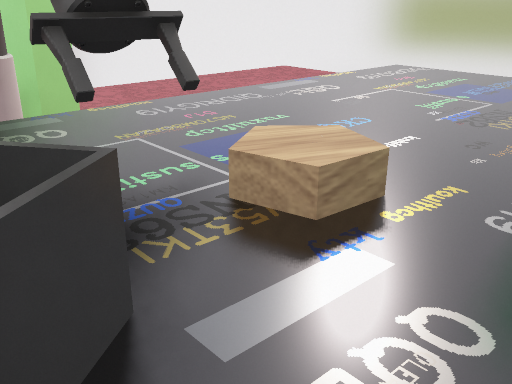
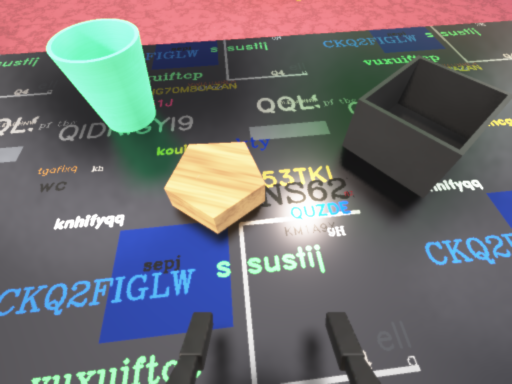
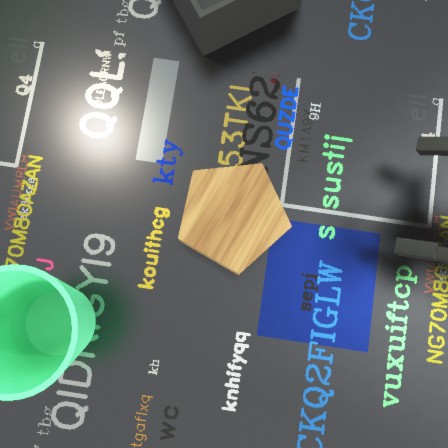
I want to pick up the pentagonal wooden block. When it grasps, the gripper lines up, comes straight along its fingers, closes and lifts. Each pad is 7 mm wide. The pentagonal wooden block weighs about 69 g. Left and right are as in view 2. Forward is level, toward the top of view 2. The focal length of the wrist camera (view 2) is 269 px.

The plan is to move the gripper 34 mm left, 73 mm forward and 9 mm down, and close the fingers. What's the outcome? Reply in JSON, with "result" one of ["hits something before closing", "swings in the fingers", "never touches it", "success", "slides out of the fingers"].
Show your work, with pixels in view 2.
Open fingertips: (177, 212) and (262, 212)
Their height above the table: 32 mm
Way in: clear.
Between the pads: nothing. They close 4 mm short of it.
Answer: {"result": "never touches it"}

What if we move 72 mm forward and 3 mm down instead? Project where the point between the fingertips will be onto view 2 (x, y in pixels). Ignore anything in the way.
(266, 209)

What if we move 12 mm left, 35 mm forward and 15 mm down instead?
(249, 266)

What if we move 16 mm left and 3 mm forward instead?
(241, 312)

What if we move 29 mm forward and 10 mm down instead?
(267, 273)
